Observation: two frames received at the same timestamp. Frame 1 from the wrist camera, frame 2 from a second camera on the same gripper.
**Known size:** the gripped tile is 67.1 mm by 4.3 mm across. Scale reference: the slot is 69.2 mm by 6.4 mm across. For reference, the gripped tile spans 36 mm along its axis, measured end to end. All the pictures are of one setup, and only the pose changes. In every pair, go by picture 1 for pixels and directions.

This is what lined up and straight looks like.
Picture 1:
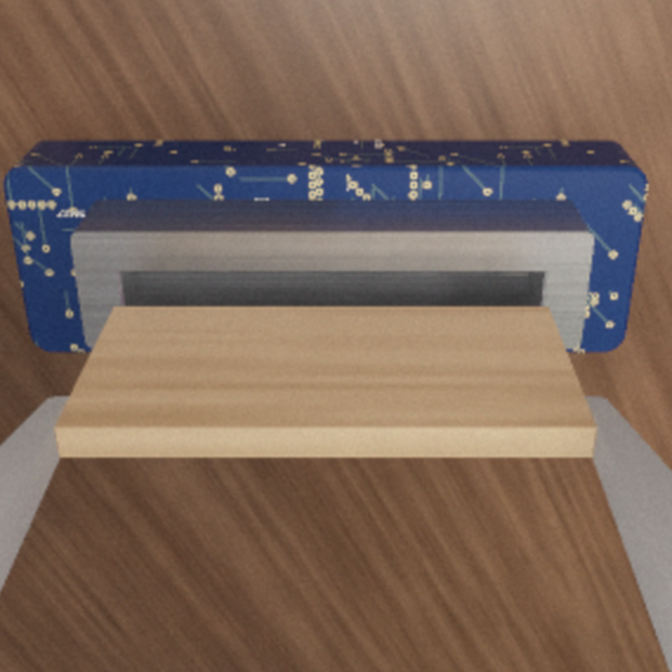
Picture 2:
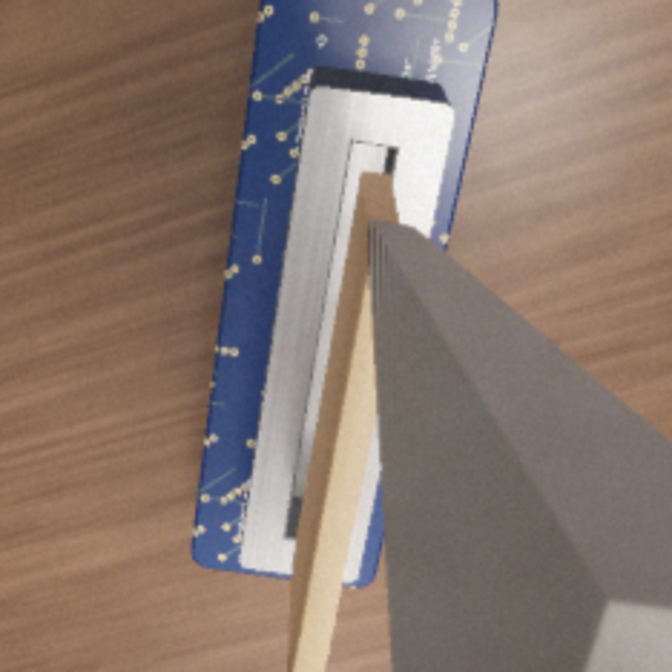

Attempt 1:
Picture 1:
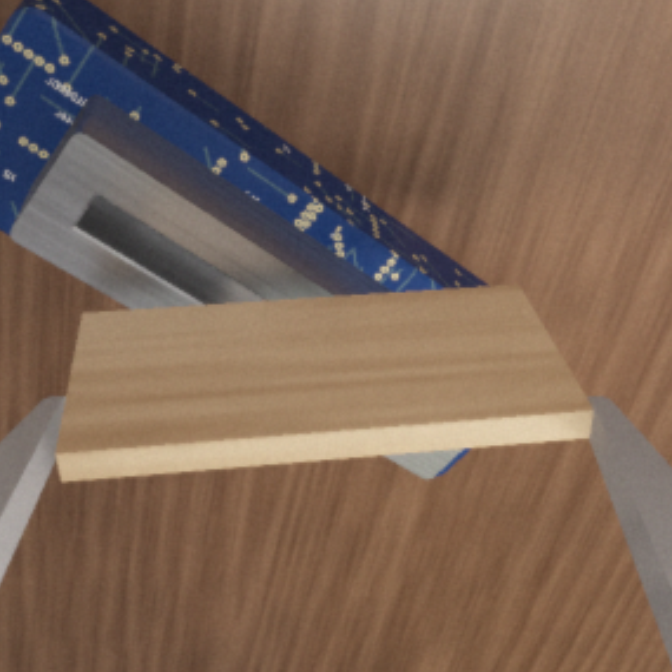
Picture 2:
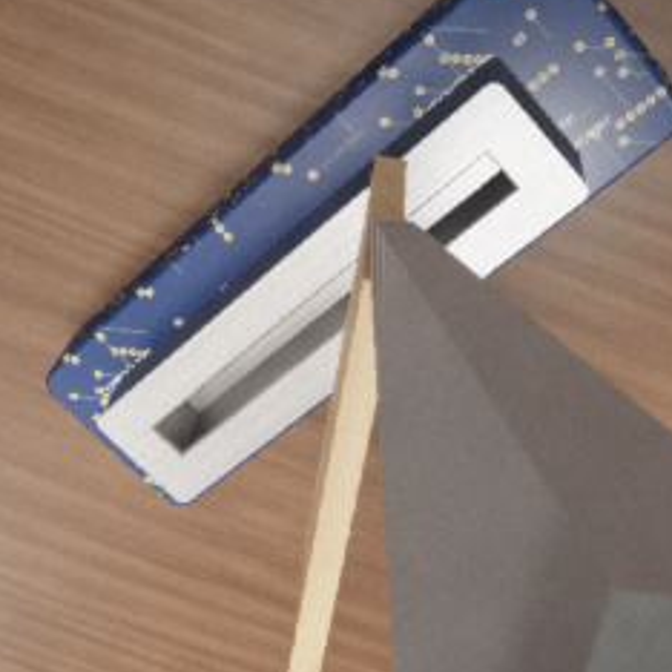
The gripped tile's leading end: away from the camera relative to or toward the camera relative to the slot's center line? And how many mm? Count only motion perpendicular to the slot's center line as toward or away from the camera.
toward, 6.2 mm
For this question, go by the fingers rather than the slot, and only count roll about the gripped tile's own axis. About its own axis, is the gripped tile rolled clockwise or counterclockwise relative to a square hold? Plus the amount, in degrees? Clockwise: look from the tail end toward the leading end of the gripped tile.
0°
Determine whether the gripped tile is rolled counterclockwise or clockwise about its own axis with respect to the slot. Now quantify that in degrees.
counterclockwise, 38°
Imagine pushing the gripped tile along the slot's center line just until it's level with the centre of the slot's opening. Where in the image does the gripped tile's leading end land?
x=305, y=295
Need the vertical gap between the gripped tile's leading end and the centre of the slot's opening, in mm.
4.3 mm

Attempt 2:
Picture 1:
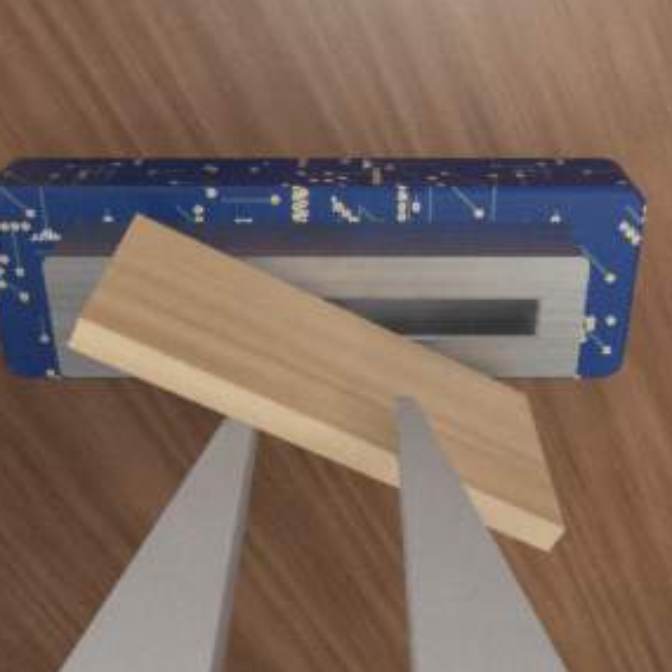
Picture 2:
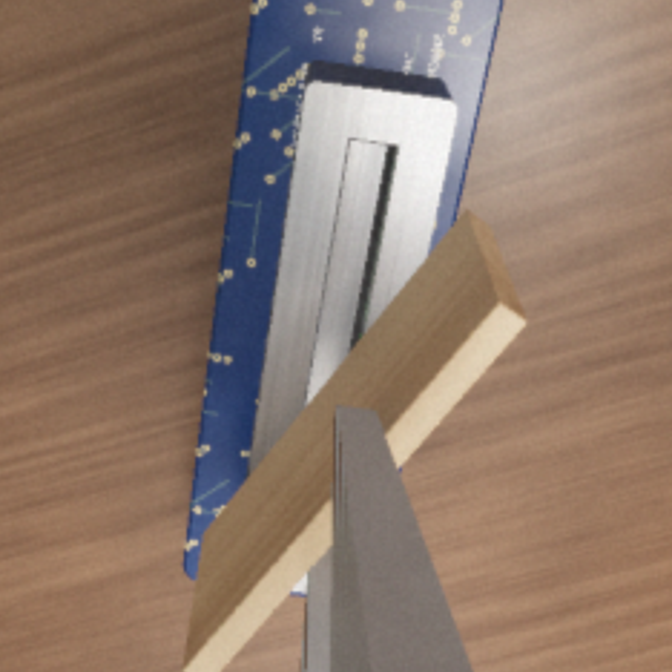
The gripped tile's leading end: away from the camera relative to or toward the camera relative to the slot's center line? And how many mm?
toward, 1.0 mm
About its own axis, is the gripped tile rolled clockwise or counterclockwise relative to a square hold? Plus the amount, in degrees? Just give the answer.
clockwise, 27°
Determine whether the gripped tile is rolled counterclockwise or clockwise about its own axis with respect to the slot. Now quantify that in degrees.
clockwise, 27°
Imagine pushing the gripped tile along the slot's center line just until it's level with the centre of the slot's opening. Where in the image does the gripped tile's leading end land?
x=334, y=314
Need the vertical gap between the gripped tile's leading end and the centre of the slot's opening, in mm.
1.7 mm

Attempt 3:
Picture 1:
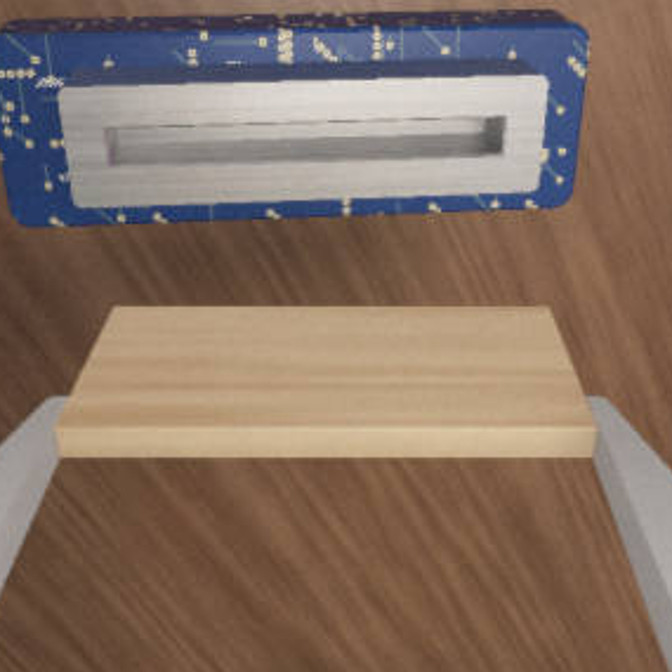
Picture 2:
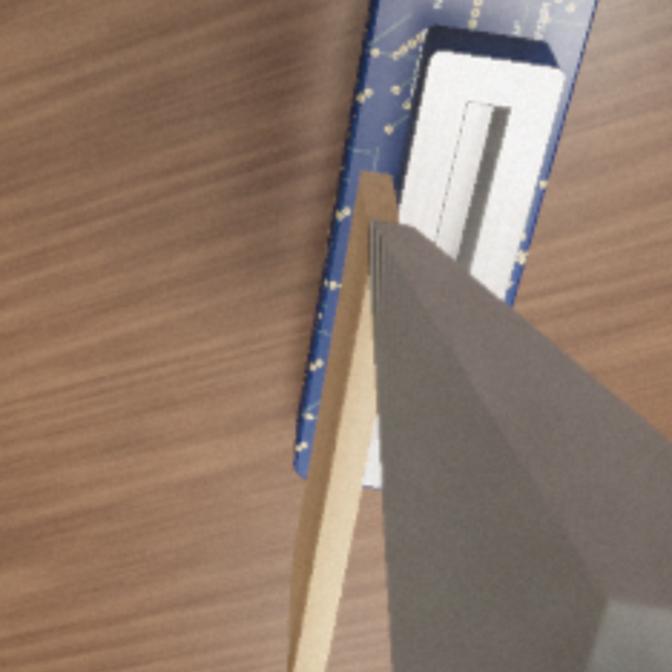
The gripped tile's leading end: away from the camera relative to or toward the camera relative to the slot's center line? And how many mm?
away, 18.1 mm
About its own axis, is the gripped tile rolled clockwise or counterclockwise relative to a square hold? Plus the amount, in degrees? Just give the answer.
0°
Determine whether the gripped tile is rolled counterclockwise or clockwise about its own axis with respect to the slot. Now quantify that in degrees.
0°
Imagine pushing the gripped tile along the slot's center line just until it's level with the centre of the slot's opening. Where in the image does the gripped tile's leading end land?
x=315, y=240
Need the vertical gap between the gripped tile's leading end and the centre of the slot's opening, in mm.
33.1 mm
